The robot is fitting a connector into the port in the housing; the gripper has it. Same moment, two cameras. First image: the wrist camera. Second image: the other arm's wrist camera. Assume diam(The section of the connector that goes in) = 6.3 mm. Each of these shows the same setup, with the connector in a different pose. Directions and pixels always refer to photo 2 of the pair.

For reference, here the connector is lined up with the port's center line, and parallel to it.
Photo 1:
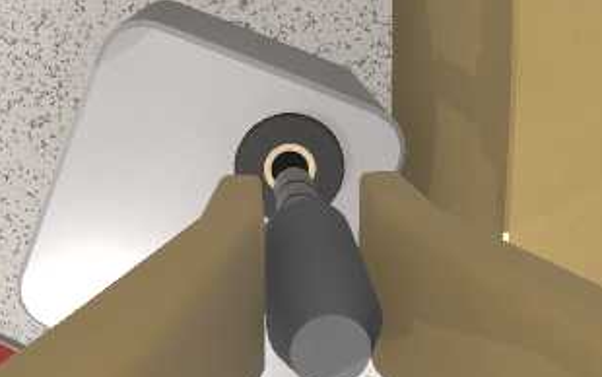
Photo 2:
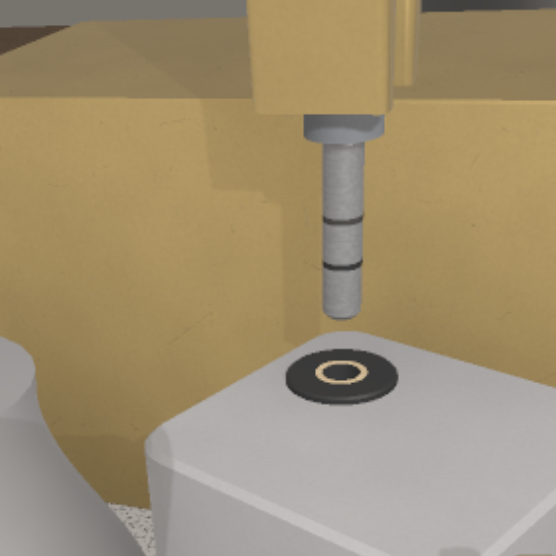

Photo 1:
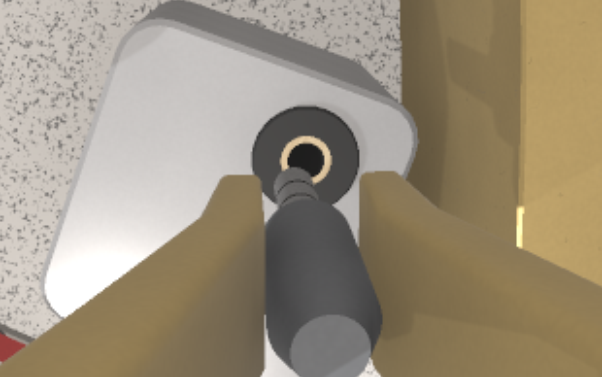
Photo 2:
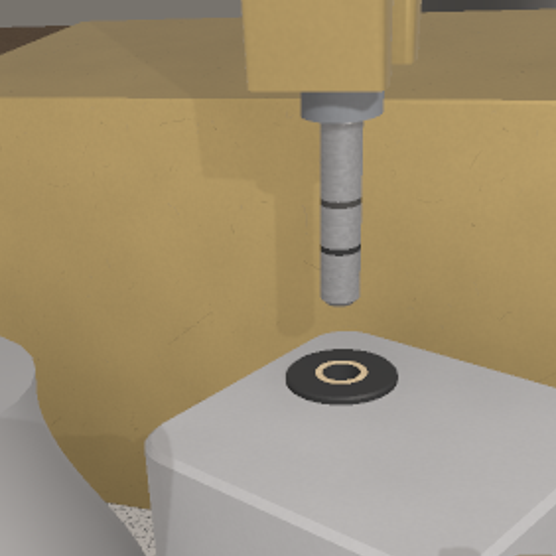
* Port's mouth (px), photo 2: (341,372)
